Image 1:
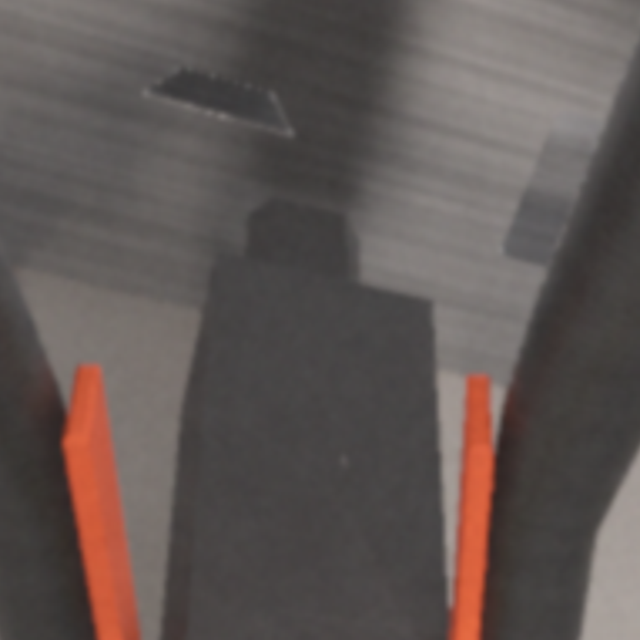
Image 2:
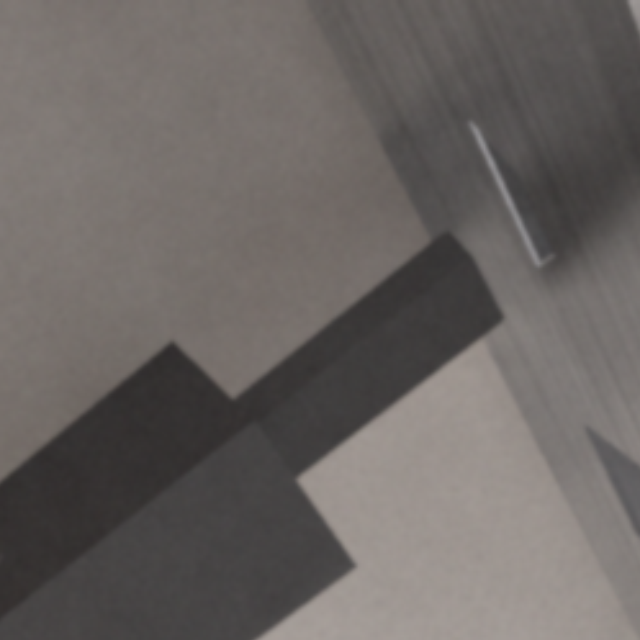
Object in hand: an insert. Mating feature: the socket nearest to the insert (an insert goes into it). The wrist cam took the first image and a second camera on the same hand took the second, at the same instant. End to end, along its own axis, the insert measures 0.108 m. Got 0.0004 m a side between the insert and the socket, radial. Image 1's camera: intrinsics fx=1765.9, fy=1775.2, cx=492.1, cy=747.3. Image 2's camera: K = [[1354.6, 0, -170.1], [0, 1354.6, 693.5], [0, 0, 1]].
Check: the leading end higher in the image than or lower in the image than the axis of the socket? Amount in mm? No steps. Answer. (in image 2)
2.1 mm lower
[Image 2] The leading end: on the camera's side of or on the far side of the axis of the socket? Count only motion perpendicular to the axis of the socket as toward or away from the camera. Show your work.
Image 2: leading end at (481, 282), socket at (520, 205)
Image 1: leading end at (307, 215), socket at (222, 97)
Let g be the gap along the axis, d the offset away from image 2's camera, and s the offset downward in image 2
s ≈ 2.1 mm
In image 2 it looks 3.7 mm out along the axis: 0.97 g + 0.26 d = 3.7
In image 1 it looks 6.3 mm out along the axis: 0.53 g + 0.73 d - 0.42 s = 6.3
Solving: g = 1.5 mm, d = 8.8 mm
Final answer: far side
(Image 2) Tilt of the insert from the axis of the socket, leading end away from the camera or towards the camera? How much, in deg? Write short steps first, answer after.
If it were straight, the insert would be seen about 78° from end-on
It's seen about 76° from end-on
Its rear end leans 78 - 76 = 2° towards the camera, so its leading end points away from the camera
Final answer: 2° away
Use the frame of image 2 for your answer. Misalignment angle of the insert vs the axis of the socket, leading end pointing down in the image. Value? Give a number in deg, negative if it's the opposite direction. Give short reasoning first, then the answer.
Leading end at (481, 282)
30 mm back along its center line: (57, 611)
If it were straight, that would be at (51, 601)
The difference has a component of 11.7 px down in the image
At about 15.99 px/mm, that's 11.7 / 15.99 = 0.7 mm
Its rear end leans asin(0.7 / 30) = 1° that way, so its leading end points up in the image
Final answer: -1
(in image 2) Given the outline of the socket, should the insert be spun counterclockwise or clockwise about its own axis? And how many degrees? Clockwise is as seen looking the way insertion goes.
2° clockwise
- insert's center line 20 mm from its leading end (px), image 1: (302, 413)
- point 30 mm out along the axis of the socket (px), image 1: (190, 421)
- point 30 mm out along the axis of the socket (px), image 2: (35, 569)
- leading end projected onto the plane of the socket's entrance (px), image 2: (506, 264)
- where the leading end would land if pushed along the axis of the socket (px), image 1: (307, 201)
